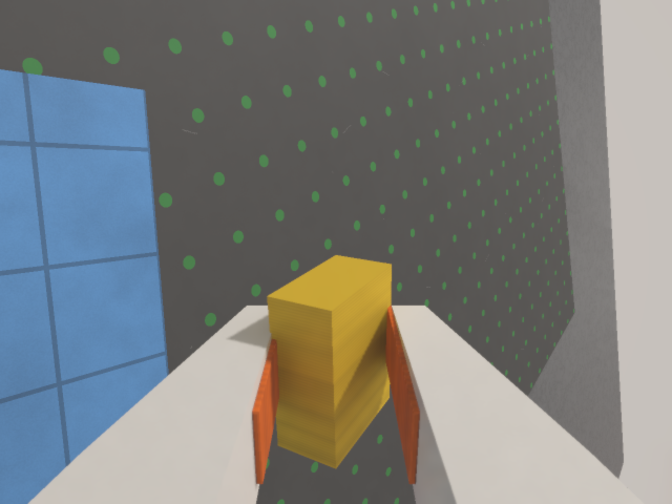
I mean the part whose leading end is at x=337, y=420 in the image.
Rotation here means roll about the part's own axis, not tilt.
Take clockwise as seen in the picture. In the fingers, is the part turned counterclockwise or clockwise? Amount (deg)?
29.4° clockwise

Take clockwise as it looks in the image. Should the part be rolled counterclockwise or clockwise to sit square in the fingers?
counterclockwise

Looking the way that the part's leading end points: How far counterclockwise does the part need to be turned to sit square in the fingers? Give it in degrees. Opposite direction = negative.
29.4

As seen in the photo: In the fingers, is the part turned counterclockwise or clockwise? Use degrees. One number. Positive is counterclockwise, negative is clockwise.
-29.4
